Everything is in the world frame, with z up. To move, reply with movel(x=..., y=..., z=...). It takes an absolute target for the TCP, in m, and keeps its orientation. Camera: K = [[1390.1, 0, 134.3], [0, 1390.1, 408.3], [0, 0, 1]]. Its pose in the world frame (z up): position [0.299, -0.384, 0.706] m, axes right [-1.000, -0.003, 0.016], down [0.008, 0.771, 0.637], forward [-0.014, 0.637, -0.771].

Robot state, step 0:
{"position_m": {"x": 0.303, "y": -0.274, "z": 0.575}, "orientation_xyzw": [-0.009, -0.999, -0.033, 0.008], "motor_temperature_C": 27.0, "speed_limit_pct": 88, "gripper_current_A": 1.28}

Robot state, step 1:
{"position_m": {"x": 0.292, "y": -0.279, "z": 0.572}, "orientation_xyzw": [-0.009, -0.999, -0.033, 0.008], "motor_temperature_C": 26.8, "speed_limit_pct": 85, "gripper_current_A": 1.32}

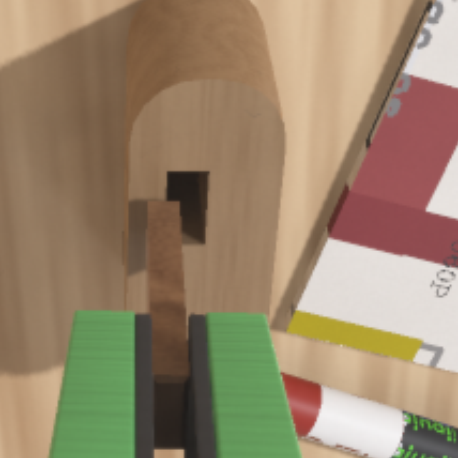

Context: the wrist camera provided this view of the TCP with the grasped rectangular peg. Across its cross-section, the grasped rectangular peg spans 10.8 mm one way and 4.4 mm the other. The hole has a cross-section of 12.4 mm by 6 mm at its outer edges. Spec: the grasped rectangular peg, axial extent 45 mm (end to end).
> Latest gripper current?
1.32 A

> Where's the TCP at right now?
{"x": 0.292, "y": -0.279, "z": 0.572}

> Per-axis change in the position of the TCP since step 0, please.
{"x": -0.011, "y": -0.005, "z": -0.003}
